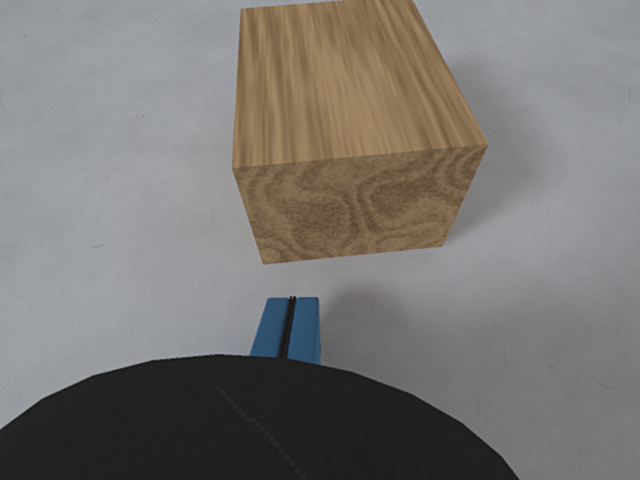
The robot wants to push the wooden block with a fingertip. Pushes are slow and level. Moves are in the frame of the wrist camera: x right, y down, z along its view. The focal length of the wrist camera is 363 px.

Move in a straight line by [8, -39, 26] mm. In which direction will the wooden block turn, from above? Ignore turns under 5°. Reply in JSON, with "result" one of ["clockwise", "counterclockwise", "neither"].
{"result": "neither"}

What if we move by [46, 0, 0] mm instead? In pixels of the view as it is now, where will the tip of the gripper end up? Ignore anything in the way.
[463, 323]

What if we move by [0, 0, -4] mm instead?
[293, 326]
